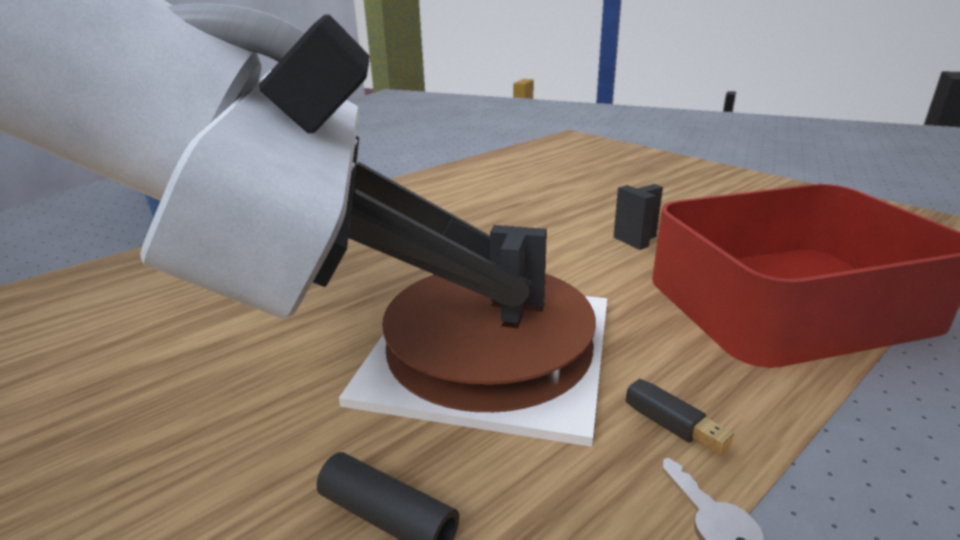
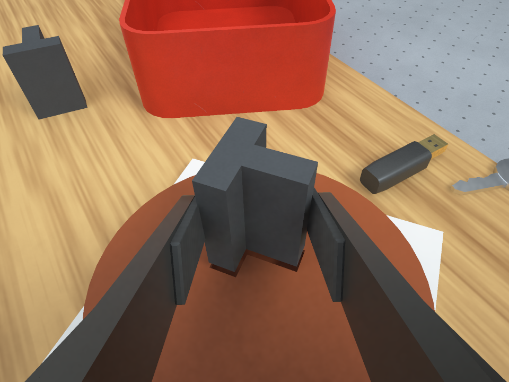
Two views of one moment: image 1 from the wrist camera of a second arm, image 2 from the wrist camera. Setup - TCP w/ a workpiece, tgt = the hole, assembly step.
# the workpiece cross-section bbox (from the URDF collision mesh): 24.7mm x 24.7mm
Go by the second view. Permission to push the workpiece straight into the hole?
Yes. It's lined up and straight, so guide it straight in.
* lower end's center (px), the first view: (514, 307)
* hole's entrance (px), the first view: (514, 313)
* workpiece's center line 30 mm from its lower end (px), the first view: (515, 250)
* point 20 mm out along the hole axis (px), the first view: (515, 275)
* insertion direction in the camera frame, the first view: [0.02, 0.88, 0.47]
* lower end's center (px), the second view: (262, 243)
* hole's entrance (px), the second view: (262, 247)
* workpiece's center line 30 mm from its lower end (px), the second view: (262, 176)
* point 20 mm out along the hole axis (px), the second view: (263, 208)
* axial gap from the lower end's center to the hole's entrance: 2.8 mm
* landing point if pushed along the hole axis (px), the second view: (262, 247)
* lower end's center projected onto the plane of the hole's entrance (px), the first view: (514, 312)
